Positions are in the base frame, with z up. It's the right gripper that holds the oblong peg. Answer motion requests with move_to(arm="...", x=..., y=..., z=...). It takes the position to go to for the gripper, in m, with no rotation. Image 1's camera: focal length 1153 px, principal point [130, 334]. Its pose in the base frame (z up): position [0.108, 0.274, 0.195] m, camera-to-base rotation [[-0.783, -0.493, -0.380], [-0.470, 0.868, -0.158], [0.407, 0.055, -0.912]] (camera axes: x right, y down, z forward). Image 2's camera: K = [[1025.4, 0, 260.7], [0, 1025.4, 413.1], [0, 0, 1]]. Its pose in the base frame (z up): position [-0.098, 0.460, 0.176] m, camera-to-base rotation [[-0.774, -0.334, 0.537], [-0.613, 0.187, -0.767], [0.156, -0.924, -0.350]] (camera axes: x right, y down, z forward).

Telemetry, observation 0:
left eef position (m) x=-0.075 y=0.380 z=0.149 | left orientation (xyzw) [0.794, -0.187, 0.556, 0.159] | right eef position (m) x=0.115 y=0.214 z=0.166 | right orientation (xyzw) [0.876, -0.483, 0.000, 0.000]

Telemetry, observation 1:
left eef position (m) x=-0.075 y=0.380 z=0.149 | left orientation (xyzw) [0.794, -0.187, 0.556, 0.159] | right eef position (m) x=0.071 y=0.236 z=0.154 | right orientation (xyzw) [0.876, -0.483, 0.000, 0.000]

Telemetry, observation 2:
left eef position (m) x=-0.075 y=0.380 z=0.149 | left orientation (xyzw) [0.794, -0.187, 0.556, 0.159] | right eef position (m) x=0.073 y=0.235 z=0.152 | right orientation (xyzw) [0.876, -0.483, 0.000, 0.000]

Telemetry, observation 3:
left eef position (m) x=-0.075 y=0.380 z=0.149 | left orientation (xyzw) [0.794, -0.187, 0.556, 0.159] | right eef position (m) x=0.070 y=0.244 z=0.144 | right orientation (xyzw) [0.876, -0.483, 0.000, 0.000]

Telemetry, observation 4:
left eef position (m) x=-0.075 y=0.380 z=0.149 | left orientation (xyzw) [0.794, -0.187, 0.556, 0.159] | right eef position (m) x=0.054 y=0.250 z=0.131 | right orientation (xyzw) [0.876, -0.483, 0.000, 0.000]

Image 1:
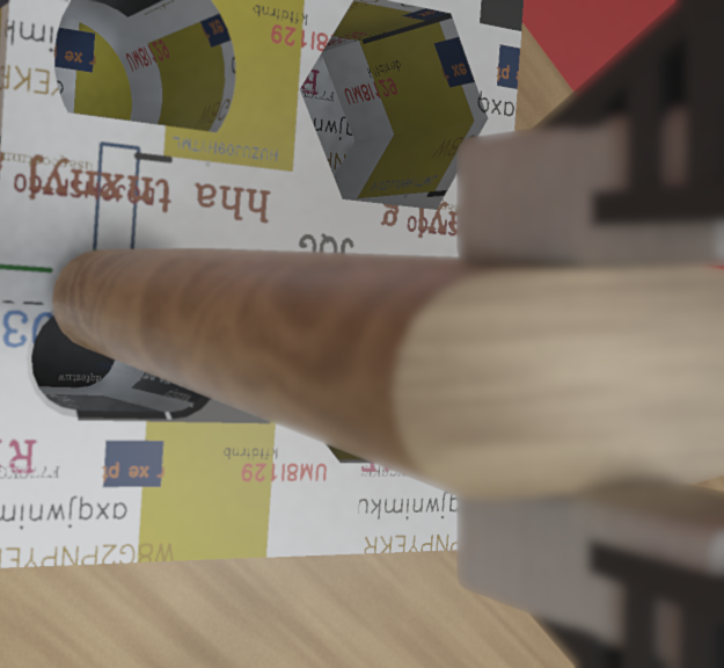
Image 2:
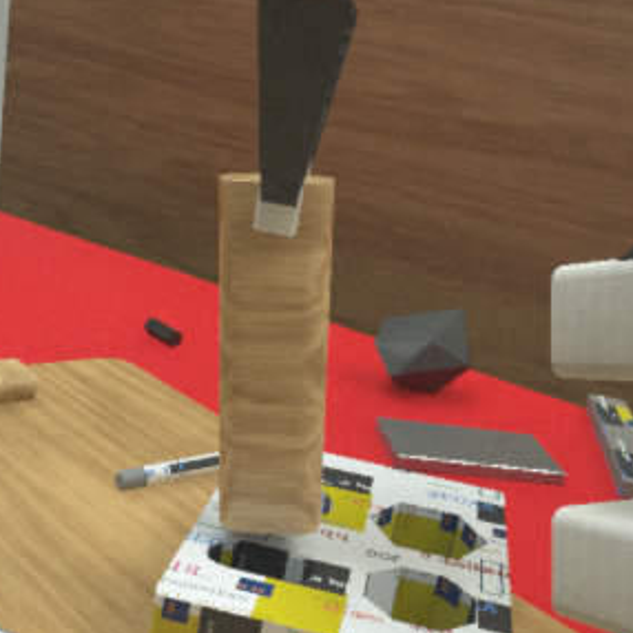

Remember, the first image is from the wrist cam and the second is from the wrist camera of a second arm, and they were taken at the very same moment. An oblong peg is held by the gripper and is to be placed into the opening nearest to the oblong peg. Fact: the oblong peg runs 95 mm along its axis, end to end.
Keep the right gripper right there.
move_to(arm="right", x=0.054, y=0.250, z=0.131)
